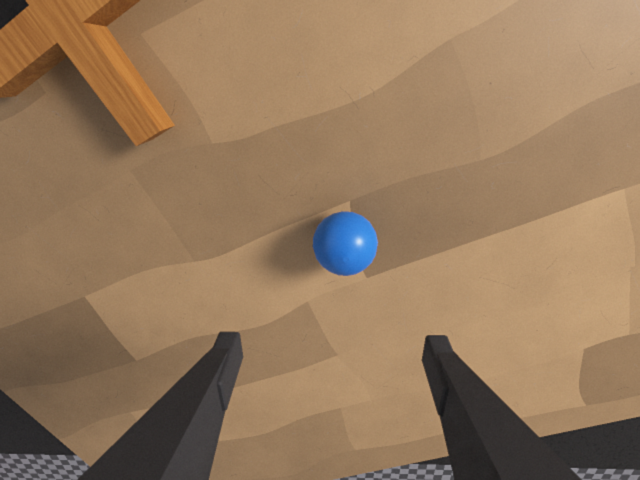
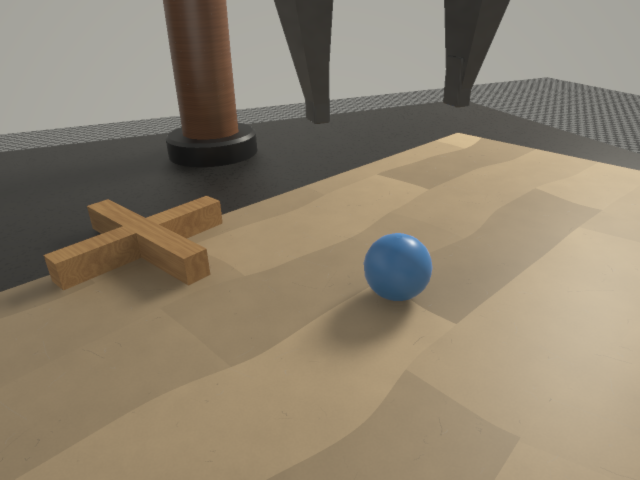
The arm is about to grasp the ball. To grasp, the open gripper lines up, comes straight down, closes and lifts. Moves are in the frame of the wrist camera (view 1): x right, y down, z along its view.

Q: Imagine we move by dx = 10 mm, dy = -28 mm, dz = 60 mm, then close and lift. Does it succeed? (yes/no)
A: no
